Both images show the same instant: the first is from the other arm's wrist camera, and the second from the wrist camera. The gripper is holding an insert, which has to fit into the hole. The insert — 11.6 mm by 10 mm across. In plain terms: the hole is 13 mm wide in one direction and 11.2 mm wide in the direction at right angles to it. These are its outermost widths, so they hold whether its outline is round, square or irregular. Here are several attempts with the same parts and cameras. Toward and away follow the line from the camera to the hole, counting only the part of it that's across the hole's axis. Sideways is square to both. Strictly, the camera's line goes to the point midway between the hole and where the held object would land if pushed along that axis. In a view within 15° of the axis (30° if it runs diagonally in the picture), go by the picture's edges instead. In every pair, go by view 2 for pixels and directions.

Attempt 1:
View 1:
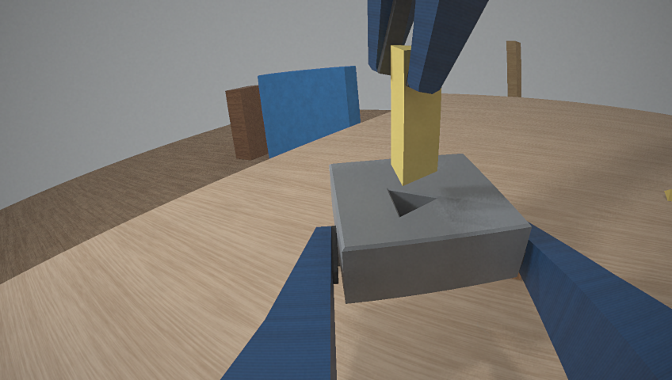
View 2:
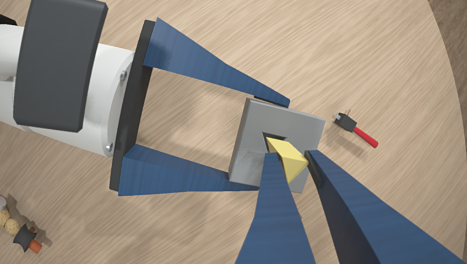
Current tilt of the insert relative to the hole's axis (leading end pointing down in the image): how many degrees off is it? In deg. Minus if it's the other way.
0
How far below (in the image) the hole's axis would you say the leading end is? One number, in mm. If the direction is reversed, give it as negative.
0.1
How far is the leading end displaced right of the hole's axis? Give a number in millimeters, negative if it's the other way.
-0.1
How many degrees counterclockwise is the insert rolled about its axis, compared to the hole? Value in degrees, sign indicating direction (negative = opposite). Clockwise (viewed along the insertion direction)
0
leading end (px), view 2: [275, 146]

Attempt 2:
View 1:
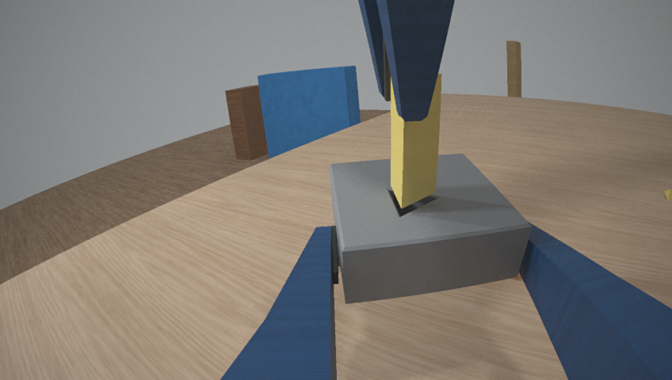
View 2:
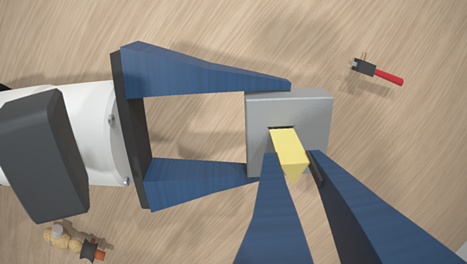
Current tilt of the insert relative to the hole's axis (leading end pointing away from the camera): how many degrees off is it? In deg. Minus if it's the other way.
0
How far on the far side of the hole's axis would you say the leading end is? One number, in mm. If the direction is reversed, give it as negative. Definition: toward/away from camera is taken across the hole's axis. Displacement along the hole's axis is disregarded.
0.0
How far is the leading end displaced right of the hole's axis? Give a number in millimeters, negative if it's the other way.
0.0
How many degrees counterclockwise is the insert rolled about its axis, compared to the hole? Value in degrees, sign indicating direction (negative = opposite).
0
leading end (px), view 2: [281, 135]

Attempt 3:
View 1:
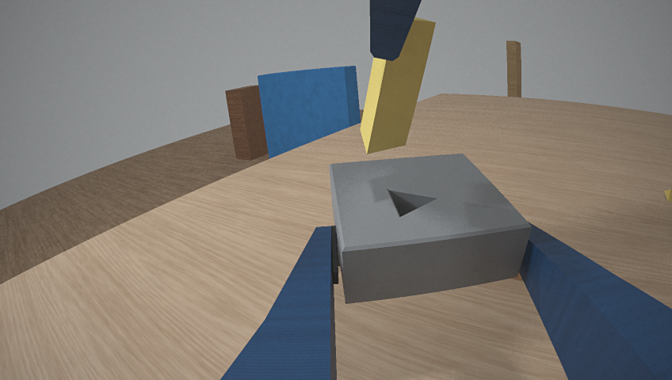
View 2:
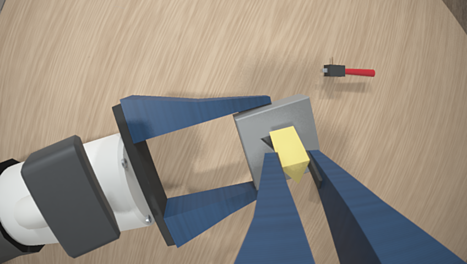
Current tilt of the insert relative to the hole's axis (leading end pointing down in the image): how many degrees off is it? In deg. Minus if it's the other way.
-13
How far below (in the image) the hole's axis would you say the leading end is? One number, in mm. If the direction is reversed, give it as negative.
-7.6
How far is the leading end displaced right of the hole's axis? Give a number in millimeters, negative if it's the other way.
0.2
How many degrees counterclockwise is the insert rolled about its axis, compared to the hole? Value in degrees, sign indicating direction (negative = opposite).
0
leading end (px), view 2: [282, 135]
